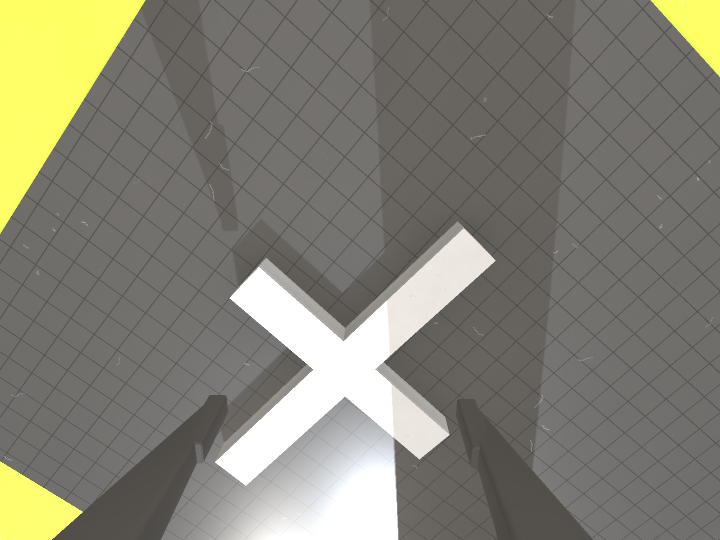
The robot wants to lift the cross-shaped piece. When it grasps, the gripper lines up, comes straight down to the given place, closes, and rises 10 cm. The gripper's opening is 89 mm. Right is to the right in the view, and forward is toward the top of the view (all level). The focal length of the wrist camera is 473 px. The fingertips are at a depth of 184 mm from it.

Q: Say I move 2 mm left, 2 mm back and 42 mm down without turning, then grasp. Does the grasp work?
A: Yes

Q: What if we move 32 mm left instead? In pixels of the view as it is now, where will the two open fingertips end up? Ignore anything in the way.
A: (146, 402) and (373, 406)

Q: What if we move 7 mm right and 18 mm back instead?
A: (248, 442) and (470, 446)

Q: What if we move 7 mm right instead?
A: (244, 404) and (473, 407)
